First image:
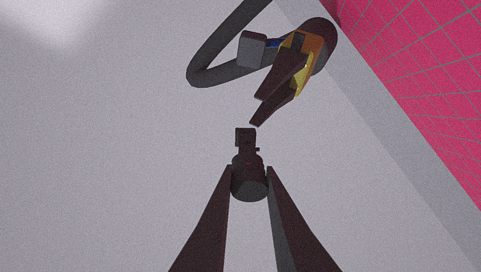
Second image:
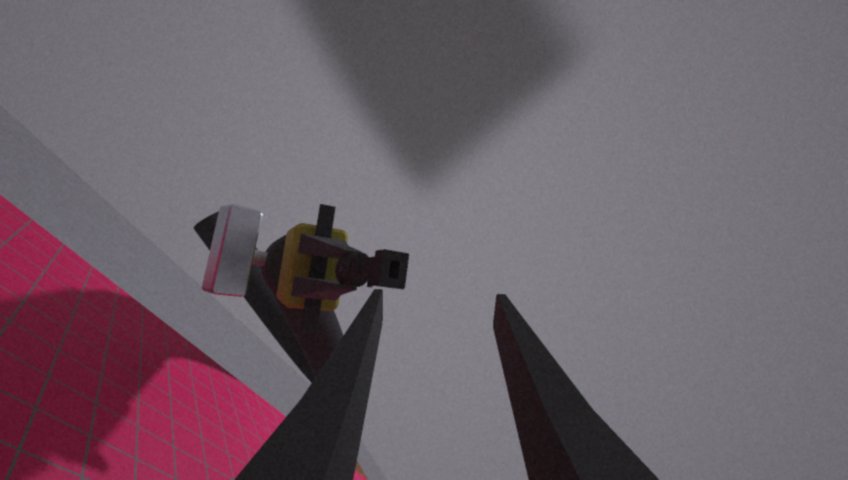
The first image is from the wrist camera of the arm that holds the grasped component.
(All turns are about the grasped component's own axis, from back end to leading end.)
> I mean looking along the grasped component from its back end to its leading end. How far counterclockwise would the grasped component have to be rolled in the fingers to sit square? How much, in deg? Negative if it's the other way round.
-1
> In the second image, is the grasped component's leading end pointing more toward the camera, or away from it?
toward
